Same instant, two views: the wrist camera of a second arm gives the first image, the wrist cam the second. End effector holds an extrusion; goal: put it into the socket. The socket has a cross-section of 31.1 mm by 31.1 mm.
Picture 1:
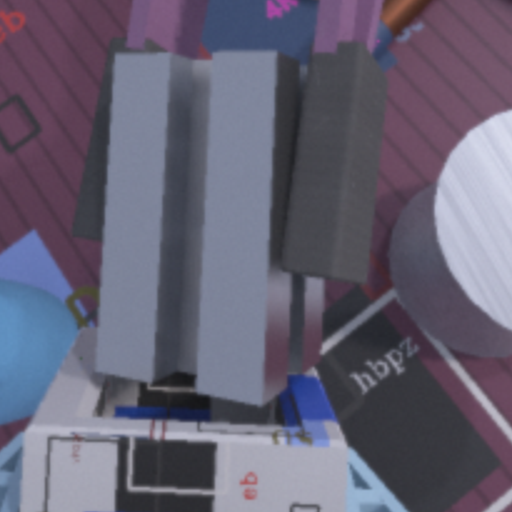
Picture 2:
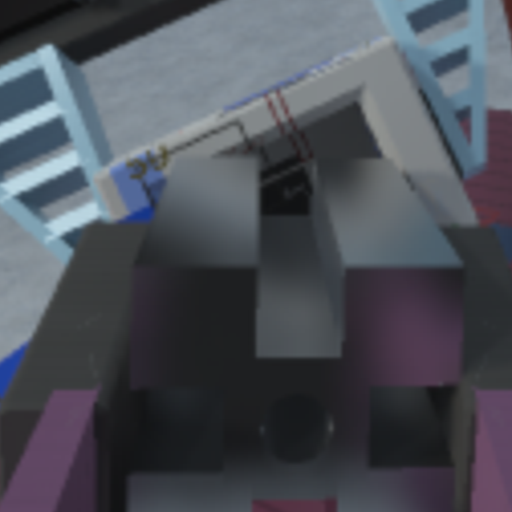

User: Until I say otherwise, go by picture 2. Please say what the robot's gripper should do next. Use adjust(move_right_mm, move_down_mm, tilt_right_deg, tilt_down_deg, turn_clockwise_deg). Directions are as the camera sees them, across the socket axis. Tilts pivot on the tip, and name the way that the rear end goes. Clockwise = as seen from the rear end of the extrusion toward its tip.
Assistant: adjust(3.5, -1.9, -2, -4, -26)
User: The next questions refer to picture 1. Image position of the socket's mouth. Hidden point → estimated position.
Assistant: (191, 378)
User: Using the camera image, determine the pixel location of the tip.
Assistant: (214, 365)
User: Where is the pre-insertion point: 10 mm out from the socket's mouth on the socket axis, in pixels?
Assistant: (194, 321)
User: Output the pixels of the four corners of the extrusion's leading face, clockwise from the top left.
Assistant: (95, 371), (179, 335), (321, 360), (262, 406)
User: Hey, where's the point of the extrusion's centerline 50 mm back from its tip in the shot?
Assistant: (227, 84)
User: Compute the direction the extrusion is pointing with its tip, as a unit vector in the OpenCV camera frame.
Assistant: [-0.05, 0.99, -0.09]
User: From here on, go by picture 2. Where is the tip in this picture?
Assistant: (282, 262)
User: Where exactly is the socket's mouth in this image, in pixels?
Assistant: (306, 245)
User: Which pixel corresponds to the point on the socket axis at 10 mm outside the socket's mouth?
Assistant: (307, 260)
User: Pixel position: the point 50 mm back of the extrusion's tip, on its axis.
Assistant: (295, 411)
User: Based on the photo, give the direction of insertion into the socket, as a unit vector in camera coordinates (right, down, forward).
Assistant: [-0.08, 0.01, 1.00]
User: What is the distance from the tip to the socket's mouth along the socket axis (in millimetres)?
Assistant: 2.4 mm
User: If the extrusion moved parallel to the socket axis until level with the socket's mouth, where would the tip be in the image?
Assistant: (282, 258)
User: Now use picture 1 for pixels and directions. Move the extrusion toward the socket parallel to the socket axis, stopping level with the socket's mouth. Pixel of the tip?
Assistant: (213, 378)
